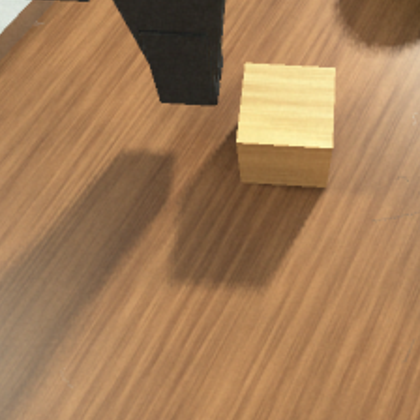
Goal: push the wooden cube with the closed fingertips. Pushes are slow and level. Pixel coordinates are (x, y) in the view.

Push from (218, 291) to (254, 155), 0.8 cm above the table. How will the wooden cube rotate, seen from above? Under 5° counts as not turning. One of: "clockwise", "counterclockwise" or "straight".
clockwise
